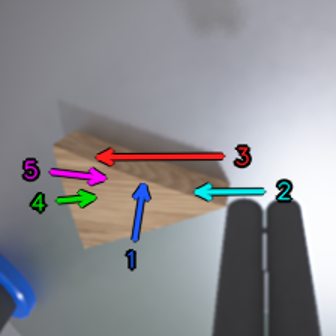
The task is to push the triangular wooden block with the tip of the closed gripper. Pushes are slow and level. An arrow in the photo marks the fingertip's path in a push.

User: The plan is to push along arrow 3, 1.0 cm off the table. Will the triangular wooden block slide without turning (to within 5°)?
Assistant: No
